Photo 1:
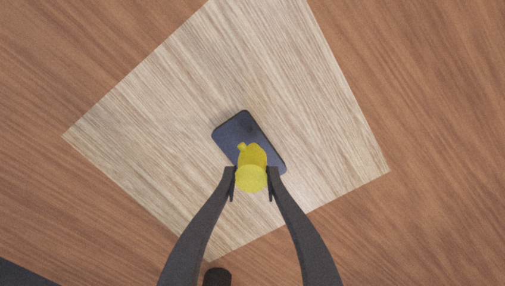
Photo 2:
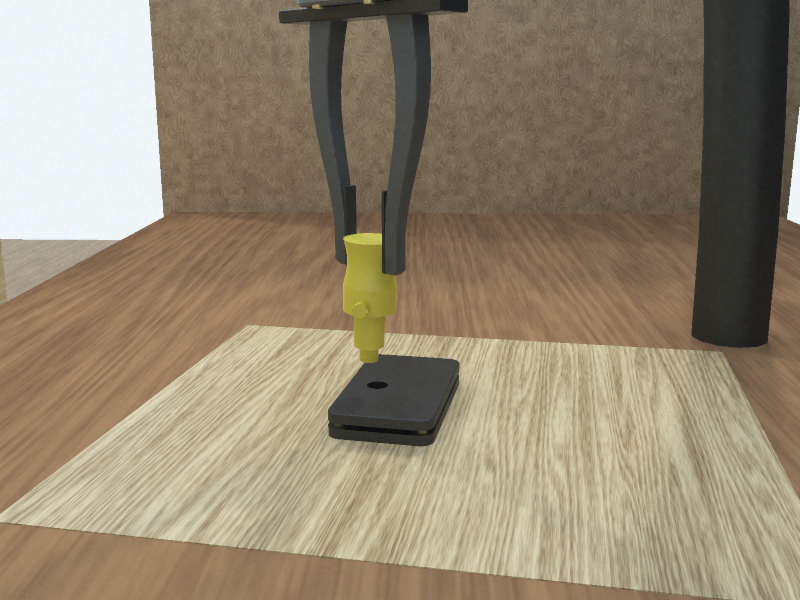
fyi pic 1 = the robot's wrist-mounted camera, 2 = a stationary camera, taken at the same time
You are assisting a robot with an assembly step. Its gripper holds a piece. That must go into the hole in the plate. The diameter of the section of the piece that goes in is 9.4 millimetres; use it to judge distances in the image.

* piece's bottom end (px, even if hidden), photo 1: (253, 146)
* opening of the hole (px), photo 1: (255, 146)
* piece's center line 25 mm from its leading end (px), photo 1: (252, 157)
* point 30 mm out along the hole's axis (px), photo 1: (255, 159)
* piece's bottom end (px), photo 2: (368, 359)
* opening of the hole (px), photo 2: (377, 385)
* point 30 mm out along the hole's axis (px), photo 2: (377, 327)
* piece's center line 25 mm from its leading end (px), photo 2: (369, 310)
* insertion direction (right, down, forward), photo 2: [0.00, 0.97, 0.25]
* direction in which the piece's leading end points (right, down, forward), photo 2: [-0.03, 0.96, 0.28]
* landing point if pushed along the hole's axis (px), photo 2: (369, 389)
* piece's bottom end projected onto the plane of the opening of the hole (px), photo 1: (253, 141)

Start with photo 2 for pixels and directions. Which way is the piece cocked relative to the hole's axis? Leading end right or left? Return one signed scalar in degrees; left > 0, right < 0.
1

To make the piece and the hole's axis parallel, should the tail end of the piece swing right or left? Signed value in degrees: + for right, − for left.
-1

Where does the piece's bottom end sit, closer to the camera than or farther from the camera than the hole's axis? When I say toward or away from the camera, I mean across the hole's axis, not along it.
closer

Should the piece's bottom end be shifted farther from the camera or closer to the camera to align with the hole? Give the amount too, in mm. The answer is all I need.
6 mm farther

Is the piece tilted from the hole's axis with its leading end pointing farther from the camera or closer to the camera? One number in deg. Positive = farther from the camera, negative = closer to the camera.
2

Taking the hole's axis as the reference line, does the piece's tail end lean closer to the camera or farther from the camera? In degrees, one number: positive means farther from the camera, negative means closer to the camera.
-2

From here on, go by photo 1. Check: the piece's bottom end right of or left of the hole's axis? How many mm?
2 mm left
